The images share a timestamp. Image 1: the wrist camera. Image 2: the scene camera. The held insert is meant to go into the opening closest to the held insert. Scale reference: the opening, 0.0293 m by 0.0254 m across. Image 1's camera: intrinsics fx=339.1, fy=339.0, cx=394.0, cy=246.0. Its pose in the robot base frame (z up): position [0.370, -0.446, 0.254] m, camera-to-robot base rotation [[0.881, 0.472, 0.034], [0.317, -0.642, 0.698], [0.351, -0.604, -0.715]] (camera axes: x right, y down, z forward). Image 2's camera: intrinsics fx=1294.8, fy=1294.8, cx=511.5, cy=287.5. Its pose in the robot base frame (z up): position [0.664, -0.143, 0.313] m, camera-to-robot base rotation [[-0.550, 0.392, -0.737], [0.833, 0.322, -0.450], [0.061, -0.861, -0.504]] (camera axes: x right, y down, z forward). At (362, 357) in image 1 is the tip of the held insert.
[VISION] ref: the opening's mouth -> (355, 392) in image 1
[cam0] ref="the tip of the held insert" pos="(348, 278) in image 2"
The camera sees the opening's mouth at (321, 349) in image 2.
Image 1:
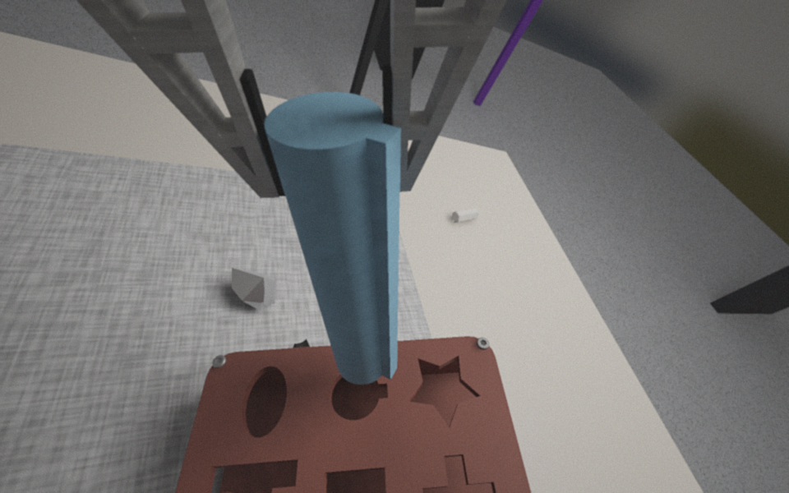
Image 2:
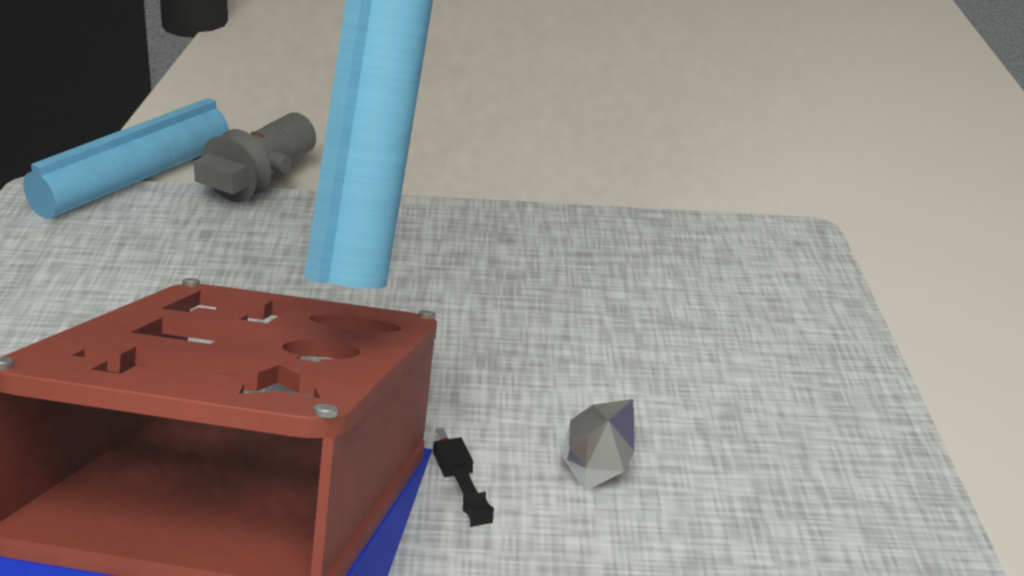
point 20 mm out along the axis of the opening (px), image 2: (326, 289)
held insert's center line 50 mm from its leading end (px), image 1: (353, 298)
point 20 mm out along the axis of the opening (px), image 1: (351, 380)
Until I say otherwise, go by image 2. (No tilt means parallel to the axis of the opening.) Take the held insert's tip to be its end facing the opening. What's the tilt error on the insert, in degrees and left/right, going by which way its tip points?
4° left
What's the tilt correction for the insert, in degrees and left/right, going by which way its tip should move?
4° right
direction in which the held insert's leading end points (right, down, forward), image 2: [-0.18, 0.97, 0.18]
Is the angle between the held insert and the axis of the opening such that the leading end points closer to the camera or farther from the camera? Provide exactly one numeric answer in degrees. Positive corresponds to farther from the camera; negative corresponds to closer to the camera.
1
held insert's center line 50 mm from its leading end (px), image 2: (372, 123)
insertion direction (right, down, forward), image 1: [-0.01, 0.62, 0.78]
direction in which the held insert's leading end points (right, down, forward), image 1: [0.00, 0.67, 0.74]
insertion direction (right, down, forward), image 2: [-0.11, 0.98, 0.18]
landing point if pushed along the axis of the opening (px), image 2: (341, 356)
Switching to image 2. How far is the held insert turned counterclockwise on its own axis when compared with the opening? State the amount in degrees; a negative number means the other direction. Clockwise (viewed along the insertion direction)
-31
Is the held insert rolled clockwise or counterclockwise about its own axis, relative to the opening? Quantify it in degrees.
clockwise, 31°
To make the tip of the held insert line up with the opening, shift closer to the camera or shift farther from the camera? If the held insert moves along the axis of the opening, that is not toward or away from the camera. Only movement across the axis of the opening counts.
farther
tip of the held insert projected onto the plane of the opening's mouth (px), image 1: (366, 375)
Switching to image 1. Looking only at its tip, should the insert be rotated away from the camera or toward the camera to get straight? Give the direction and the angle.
Away from the camera, 4°
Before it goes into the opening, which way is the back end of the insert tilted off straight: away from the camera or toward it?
The back end is tilted 4° away from the camera.
